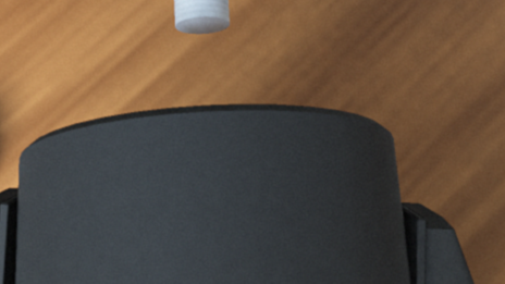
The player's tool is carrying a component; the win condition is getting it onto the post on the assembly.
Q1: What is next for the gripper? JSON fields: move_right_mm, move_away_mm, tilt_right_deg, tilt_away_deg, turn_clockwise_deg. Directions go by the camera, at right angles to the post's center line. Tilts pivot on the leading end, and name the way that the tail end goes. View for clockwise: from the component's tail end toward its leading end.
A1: {"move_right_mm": 0.1, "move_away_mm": 0.0, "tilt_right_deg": 0, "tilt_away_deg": 0, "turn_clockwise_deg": 0}
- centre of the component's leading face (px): (207, 147)
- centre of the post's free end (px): (202, 25)
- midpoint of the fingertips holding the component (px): (214, 201)
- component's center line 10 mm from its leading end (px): (212, 244)
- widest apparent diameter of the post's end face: 54 px
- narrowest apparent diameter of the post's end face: 17 px
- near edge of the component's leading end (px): (205, 102)
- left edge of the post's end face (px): (175, 26)
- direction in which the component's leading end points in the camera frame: [-0.06, -0.93, 0.37]
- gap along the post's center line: 14 mm
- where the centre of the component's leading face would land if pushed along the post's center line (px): (202, 25)
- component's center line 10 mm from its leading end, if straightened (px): (212, 244)
